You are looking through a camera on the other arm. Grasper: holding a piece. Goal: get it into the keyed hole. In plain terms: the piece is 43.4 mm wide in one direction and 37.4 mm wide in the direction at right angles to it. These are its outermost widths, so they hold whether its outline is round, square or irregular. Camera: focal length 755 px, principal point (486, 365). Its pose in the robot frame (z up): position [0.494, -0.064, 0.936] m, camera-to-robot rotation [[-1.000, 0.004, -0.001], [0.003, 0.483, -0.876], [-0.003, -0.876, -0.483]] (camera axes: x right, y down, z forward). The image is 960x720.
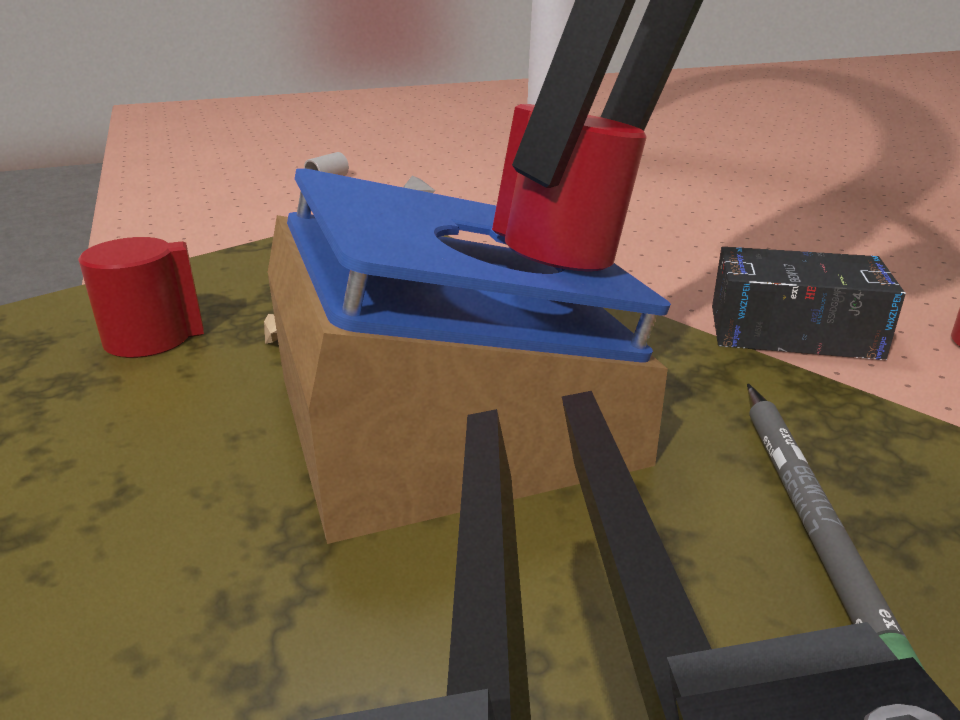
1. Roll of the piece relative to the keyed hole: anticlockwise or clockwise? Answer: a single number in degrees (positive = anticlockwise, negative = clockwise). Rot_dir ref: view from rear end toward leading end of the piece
34

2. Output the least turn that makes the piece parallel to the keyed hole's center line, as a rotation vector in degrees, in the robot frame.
[2, -5, 0]

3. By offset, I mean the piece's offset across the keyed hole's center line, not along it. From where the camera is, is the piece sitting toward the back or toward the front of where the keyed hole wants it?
back

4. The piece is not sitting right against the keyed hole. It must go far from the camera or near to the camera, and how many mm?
Near to the camera, by 10.0 mm.

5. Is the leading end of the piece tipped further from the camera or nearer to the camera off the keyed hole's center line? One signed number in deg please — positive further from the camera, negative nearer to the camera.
2

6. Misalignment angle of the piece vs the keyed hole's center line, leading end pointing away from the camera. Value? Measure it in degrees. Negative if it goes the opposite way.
2

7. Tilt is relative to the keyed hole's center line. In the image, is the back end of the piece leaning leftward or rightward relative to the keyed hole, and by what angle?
Leftward, 5°

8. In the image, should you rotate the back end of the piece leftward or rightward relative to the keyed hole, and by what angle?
Rightward, 5°

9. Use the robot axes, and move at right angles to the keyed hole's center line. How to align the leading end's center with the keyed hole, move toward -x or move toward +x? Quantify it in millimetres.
19.3 mm +x

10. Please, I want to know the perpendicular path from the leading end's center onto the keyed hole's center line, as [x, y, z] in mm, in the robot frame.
[19.3, 6.9, 6.0]
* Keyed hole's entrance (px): (500, 248)
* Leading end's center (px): (558, 252)
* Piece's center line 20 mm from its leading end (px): (571, 194)
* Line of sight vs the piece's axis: 75°
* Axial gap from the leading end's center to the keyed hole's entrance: 1.7 mm
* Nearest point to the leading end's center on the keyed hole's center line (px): (501, 243)
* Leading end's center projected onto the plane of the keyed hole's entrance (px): (557, 257)
